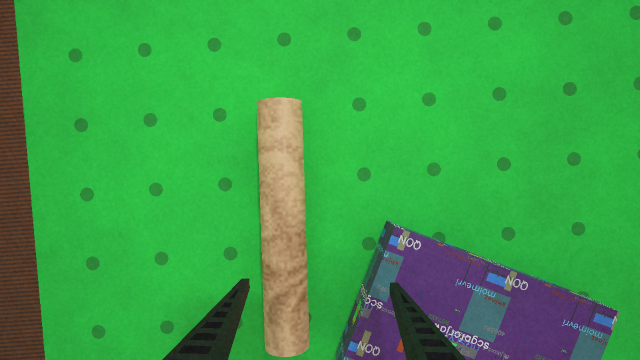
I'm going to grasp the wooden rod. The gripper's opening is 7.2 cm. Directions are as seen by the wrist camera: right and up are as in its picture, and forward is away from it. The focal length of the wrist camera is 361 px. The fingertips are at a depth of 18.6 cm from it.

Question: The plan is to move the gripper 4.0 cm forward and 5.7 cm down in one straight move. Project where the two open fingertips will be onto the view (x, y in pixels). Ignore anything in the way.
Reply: (262, 356) and (377, 359)

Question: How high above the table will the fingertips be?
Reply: 1.8 cm

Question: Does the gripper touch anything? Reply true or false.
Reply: true

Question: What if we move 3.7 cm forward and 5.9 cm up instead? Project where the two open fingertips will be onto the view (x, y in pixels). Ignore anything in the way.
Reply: (261, 170) and (378, 173)
